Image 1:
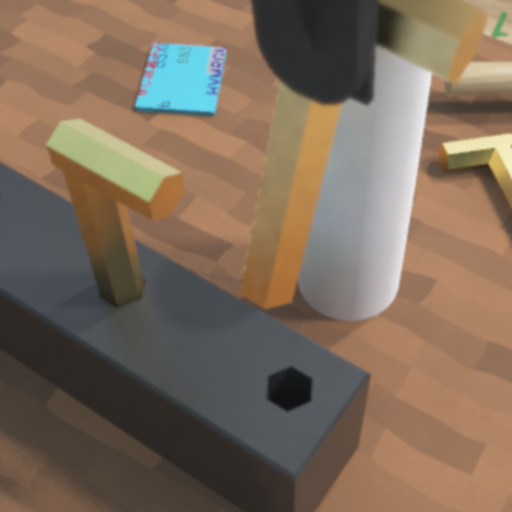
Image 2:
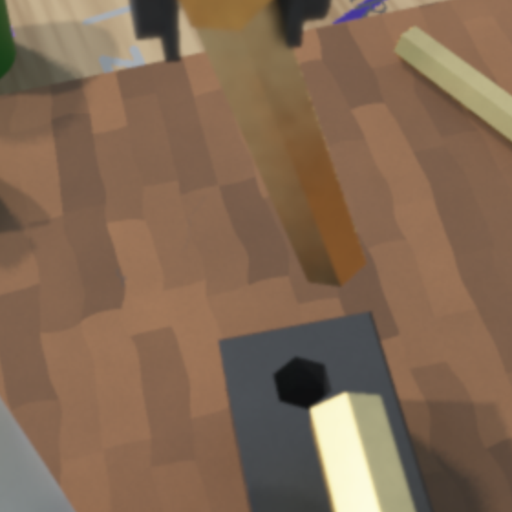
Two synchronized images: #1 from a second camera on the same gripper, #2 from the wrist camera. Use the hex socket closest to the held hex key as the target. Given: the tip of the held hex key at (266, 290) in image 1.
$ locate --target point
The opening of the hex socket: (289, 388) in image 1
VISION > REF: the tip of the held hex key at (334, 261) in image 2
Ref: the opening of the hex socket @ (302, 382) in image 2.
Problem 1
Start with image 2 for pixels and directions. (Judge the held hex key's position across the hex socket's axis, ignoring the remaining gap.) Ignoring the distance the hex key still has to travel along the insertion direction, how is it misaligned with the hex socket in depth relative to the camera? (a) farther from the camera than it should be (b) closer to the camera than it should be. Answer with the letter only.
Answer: b
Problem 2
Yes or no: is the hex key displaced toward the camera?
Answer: Yes
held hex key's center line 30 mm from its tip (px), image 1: (302, 127)
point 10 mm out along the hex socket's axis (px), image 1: (289, 361)
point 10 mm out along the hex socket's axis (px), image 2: (301, 352)
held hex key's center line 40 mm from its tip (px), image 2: (246, 37)
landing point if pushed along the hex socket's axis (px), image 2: (330, 387)
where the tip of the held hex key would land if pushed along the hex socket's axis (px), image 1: (268, 400)
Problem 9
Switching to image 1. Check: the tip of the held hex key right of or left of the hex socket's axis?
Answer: left
